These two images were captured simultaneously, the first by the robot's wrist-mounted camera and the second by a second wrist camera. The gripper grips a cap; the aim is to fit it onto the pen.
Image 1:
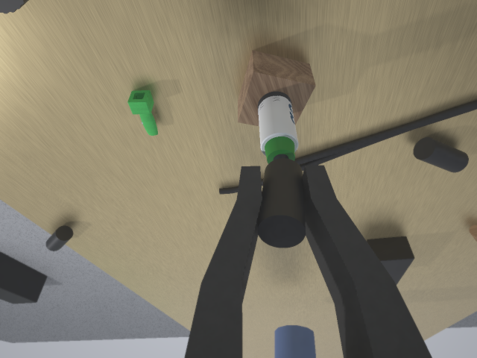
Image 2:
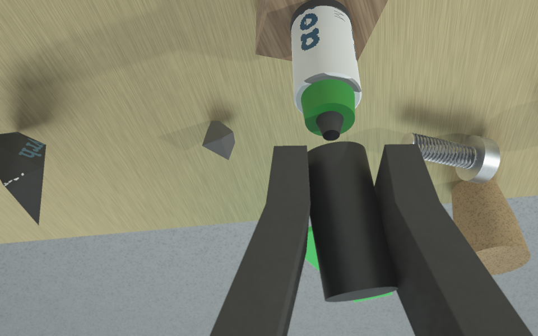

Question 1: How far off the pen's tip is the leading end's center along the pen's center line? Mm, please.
6 mm
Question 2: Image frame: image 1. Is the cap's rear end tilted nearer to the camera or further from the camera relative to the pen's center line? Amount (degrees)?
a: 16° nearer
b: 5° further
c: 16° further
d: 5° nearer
a
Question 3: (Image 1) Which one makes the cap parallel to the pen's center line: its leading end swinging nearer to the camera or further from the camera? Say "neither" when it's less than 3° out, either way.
nearer
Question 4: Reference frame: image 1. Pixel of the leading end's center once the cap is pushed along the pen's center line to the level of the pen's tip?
(282, 165)
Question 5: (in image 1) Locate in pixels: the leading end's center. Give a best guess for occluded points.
(283, 173)
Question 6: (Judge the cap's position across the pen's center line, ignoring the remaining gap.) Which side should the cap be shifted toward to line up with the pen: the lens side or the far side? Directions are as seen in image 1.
the far side
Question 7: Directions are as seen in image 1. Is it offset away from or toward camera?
Toward
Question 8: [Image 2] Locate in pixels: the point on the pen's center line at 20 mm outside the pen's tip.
(337, 194)
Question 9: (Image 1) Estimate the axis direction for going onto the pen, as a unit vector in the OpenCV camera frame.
[0.00, -0.79, 0.62]
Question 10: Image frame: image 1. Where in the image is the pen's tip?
(281, 167)
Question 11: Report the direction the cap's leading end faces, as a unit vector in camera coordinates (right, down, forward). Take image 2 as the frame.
[-0.14, -0.92, 0.38]
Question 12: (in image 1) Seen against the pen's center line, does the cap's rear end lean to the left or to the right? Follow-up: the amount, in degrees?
left, 5°
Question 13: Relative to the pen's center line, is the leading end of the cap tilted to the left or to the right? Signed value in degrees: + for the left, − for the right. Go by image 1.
-5
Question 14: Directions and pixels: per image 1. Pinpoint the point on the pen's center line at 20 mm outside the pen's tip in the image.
(285, 200)
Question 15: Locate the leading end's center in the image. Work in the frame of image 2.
(332, 155)
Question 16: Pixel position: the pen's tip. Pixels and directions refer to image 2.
(331, 135)
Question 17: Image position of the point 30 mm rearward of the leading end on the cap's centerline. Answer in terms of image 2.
(354, 262)
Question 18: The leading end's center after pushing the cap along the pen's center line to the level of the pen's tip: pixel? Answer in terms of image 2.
(330, 140)
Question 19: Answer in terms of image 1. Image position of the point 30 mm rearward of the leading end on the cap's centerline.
(281, 217)
